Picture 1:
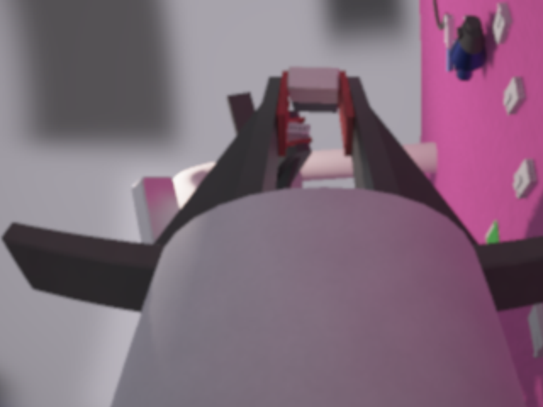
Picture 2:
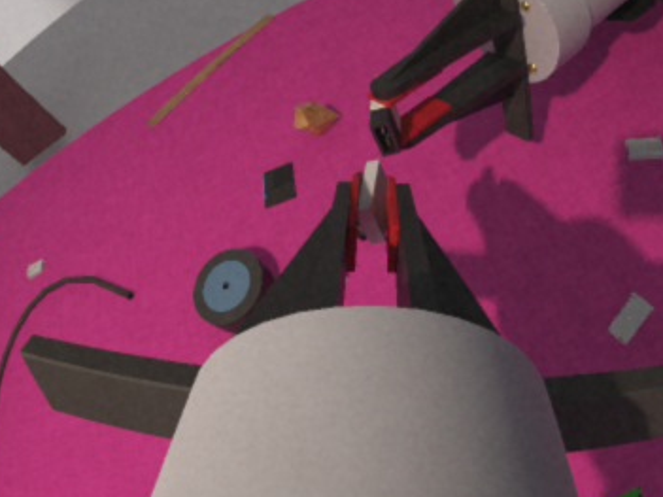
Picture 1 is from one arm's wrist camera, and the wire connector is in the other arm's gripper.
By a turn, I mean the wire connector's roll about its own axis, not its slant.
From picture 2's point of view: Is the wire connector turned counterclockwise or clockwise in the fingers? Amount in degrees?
counterclockwise, 21 degrees
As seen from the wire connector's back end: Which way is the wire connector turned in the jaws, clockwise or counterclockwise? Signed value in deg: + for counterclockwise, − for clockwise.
21
